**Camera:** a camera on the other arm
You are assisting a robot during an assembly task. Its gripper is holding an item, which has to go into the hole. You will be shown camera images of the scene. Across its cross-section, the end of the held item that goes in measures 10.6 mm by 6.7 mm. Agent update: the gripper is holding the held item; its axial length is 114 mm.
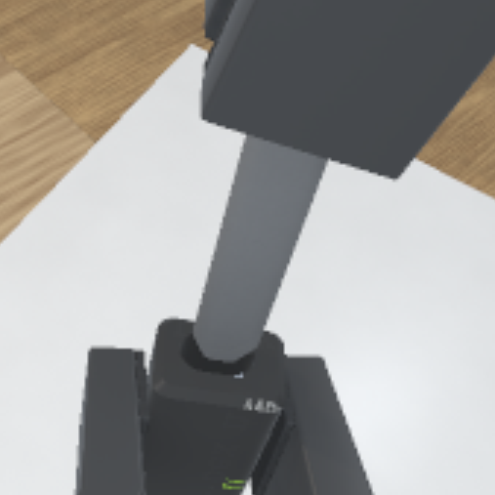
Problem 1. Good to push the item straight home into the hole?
Yes. It's lined up and straight, so slide it straight in.
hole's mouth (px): x=217, y=353
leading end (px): x=220, y=351
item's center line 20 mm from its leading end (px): x=249, y=261
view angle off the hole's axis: 41.2°
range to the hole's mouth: 13.6 cm
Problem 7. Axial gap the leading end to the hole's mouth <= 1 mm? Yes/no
yes
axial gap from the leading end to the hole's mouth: 0.5 mm
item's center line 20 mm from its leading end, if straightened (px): x=250, y=261
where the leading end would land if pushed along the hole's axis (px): x=220, y=353
